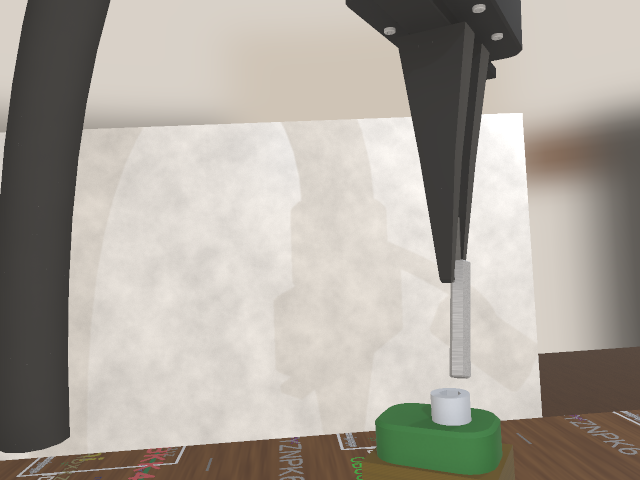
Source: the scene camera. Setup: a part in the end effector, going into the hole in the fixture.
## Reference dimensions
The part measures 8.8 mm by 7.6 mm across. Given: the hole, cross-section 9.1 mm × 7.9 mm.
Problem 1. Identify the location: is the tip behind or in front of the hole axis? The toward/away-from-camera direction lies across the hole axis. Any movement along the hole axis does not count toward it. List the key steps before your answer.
Tip at (460, 377), hole at (449, 393)
Gap along the axis ≈ 5.6 mm
Pushed straight in, it lands at (460, 391)
Its miss has a component of 1.8 px away from the viewer
Scale that way ≈ 0.68 px/mm
Offset = 1.8 / 0.68 = 2.6 mm
So: Behind

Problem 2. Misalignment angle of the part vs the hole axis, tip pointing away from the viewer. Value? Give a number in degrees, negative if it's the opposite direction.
-20

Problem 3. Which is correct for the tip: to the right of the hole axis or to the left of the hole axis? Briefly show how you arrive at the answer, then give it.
Tip at (460, 377), hole at (449, 393)
Gap along the axis ≈ 5.6 mm
Pushed straight in, it lands at (460, 391)
Its miss has a component of 11.1 px to the right
Scale that way ≈ 2.54 px/mm
Offset = 11.1 / 2.54 = 4.4 mm
So: Right

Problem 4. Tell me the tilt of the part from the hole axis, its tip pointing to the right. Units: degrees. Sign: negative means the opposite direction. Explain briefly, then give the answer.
Tip at (460, 377)
30 mm back along its center line: (460, 305)
If it were straight, that would be at (455, 303)
The difference has a component of 5.1 px to the right
At about 2.47 px/mm, that's 5.1 / 2.47 = 2.1 mm
Its back end leans asin(2.1 / 30) = 4° that way, so its tip points to the left
So: -4

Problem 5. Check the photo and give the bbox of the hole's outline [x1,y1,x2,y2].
[439, 390, 460, 396]

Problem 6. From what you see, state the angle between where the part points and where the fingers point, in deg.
20

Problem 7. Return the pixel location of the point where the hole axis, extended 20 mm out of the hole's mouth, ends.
(446, 343)

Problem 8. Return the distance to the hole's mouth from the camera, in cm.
22.7 cm

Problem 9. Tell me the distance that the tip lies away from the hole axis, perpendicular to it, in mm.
5.1
